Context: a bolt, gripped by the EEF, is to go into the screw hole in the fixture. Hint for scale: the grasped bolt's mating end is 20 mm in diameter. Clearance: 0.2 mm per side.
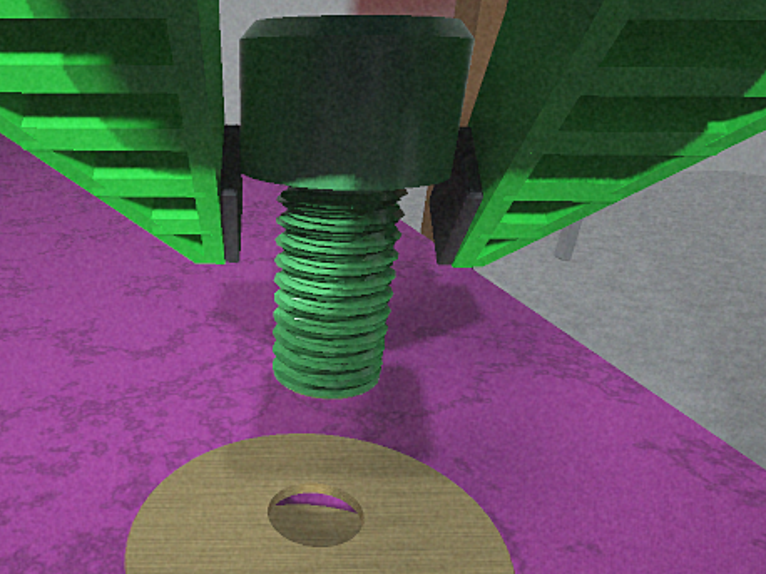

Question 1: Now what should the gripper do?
It's lined up and straight, so guide it straight in.
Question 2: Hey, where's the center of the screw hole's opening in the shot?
(315,512)
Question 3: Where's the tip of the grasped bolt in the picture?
(325,374)
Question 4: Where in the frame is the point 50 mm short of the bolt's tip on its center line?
(353,47)
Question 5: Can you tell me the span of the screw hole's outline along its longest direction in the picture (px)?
97 px
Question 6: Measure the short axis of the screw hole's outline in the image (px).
63 px
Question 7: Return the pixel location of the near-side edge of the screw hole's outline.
(312,546)
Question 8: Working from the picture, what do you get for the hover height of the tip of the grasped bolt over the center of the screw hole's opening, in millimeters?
33.0 mm
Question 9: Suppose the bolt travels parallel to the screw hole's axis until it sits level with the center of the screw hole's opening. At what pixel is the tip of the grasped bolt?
(314,512)
